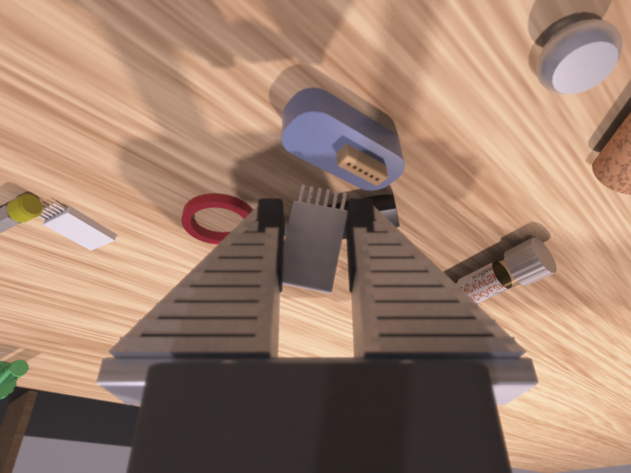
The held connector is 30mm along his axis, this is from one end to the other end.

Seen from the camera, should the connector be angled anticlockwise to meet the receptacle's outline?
No

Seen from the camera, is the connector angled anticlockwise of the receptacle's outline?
Yes

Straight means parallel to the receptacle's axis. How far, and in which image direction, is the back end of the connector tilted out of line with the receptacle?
16° to the left

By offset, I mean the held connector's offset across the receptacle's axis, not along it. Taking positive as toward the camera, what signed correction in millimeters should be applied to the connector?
-10 mm

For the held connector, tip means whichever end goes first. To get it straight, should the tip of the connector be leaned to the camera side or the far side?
Lean it 21° to the far side.

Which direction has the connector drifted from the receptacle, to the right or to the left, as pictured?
It has drifted to the left.

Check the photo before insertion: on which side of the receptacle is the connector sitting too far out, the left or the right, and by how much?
The left, 13 mm

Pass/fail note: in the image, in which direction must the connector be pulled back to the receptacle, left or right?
Right
